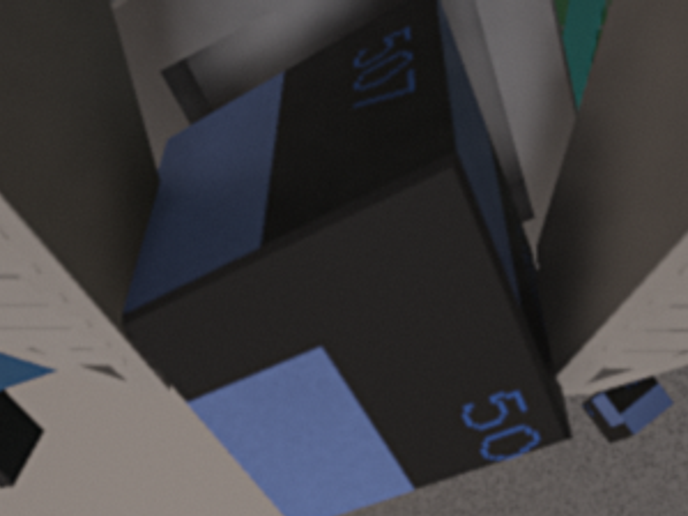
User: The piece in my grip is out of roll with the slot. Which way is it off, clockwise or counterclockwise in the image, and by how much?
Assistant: Counterclockwise, by 3°.

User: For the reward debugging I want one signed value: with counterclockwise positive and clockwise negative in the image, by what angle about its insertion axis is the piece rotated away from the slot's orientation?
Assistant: 3°

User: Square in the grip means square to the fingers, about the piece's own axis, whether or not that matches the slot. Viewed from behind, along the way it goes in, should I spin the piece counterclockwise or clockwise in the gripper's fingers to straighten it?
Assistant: clockwise

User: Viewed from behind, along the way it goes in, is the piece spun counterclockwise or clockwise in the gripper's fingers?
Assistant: counterclockwise
